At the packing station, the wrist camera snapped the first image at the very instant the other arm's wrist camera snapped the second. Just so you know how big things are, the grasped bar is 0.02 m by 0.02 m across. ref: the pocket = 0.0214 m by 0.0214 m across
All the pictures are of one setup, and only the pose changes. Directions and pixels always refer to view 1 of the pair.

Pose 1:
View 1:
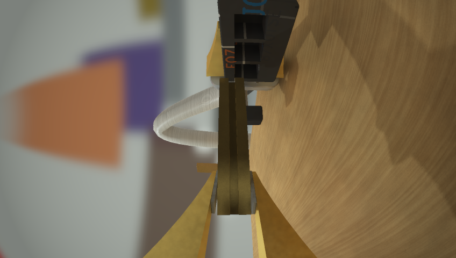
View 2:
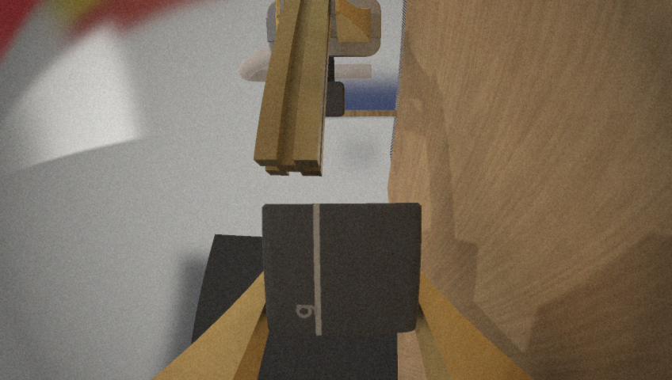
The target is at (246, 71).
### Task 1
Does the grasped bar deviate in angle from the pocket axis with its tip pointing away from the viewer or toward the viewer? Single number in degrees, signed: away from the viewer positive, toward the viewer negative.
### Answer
7.7

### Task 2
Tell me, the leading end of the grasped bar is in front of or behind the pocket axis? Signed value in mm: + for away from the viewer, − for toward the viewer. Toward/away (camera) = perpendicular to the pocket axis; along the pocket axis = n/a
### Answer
4.4

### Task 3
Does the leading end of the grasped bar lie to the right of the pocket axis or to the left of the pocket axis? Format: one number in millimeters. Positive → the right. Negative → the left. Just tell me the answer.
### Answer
-13.1

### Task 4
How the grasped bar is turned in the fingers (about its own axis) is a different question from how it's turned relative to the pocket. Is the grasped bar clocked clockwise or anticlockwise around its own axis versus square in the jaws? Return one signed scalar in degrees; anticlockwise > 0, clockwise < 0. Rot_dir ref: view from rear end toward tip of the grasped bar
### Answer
0.1

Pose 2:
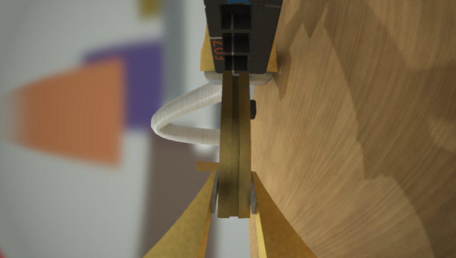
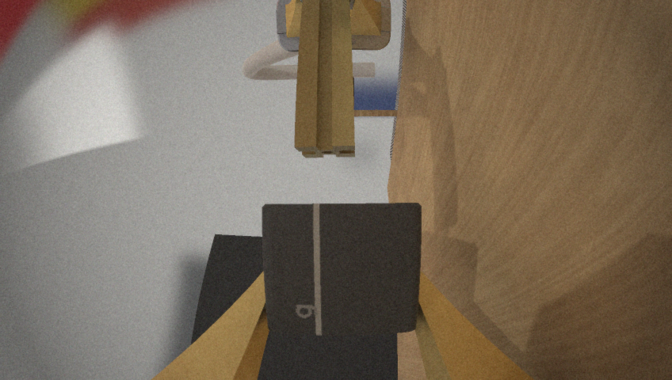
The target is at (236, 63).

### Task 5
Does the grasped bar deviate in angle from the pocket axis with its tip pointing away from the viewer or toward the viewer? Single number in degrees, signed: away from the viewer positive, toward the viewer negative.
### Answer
0.0

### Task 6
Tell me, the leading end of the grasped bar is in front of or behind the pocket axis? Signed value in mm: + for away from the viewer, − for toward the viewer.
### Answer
-2.3

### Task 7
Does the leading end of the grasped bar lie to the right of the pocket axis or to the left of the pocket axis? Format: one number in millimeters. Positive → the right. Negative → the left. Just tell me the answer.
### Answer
-0.9

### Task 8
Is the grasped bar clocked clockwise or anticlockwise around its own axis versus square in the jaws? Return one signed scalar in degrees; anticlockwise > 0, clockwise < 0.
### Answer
-2.9

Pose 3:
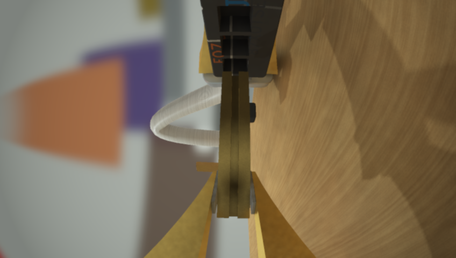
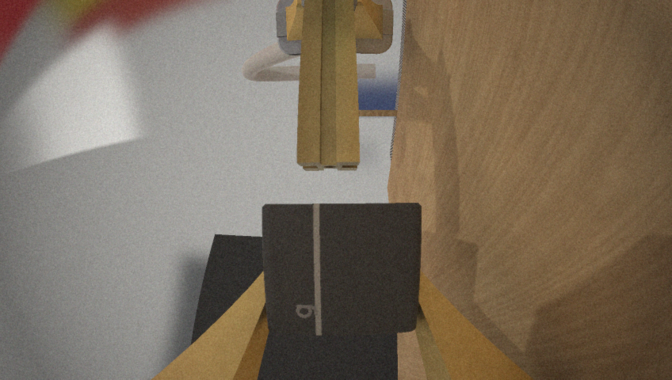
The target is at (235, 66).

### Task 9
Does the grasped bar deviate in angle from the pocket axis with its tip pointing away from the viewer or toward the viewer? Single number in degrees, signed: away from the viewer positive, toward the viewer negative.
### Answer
0.0

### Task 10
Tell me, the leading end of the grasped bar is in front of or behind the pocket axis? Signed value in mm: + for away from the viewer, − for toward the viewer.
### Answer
0.0

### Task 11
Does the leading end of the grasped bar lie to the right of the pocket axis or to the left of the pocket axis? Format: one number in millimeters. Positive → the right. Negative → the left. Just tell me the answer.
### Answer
0.0

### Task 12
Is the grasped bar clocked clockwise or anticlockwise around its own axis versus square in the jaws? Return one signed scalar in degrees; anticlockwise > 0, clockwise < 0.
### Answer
0.0
